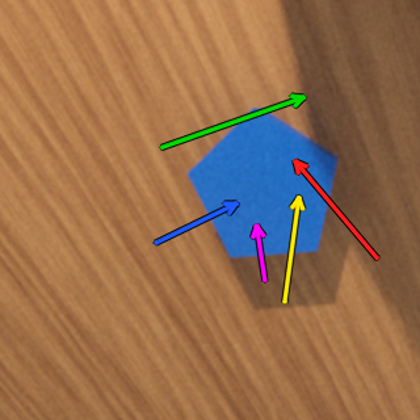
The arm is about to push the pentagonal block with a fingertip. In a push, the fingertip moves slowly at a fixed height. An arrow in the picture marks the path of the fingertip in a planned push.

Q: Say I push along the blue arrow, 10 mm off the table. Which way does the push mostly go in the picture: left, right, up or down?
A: right

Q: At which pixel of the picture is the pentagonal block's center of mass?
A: (269, 189)

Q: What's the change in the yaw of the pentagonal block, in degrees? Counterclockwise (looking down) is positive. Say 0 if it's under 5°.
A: 0
